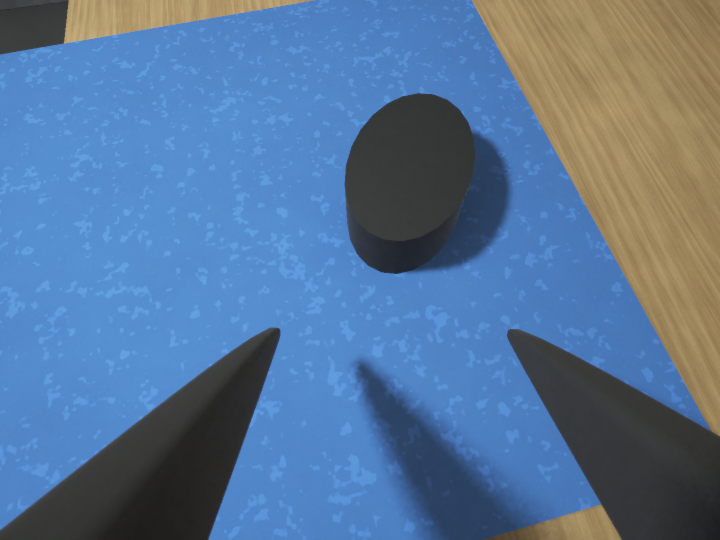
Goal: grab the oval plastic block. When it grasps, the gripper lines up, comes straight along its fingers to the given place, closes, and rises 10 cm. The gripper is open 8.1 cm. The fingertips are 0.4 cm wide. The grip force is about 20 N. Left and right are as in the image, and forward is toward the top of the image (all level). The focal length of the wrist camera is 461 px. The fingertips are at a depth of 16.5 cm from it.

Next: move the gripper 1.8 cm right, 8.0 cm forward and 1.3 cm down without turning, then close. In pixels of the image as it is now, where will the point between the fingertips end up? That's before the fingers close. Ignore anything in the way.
(425, 173)

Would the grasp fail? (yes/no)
no

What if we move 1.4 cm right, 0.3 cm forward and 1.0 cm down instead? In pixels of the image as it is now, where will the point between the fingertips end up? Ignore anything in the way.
(429, 334)

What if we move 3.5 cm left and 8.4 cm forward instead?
(306, 147)
